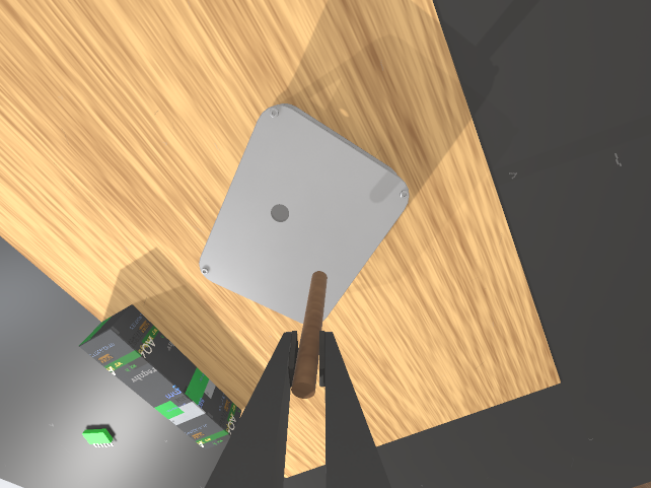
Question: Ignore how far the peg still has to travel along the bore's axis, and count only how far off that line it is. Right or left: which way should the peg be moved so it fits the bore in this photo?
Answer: left
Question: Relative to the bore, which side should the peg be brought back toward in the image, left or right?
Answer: Left
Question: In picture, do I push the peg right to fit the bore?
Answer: No
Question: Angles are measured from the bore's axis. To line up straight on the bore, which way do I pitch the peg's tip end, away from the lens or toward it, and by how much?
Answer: Away from the lens, 3°
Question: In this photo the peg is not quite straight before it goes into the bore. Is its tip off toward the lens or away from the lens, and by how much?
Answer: Toward the lens, 3°
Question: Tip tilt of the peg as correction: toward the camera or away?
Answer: As correction, the tip should be tilted 3° away from the camera.
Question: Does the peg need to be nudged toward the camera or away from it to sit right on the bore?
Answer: Toward it
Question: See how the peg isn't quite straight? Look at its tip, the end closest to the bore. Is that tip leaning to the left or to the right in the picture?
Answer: Right
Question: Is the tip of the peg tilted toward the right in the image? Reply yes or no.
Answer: yes
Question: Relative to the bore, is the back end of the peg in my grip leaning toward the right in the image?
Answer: No
